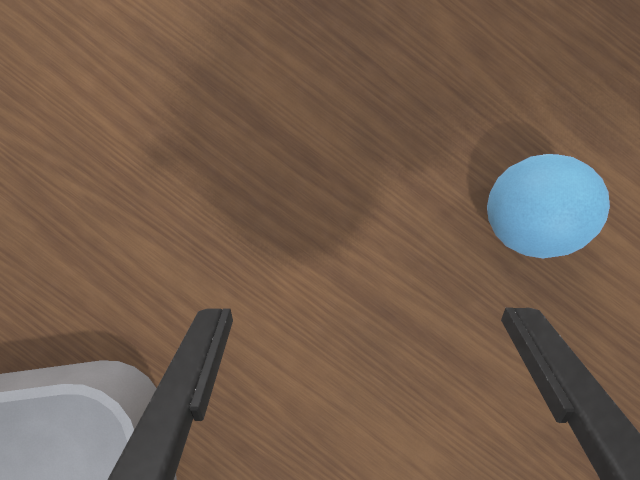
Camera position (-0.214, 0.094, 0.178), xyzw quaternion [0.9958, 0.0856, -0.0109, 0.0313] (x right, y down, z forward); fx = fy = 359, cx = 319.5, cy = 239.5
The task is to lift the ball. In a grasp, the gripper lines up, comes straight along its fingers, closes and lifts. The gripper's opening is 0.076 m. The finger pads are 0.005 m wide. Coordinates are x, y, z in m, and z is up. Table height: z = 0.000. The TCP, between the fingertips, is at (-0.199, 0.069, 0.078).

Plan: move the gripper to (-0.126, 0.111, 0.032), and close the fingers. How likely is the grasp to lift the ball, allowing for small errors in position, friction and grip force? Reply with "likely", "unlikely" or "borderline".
borderline
